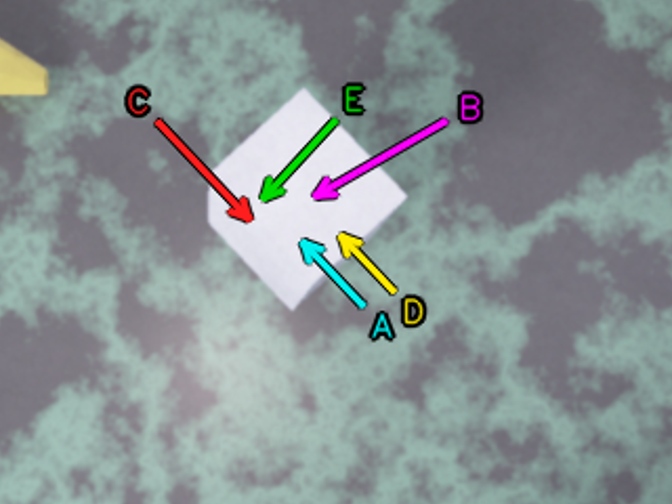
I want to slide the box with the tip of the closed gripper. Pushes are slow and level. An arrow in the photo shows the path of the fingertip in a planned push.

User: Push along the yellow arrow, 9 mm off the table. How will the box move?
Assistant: It slides, and turns counterclockwise by about 15° (seen from above).
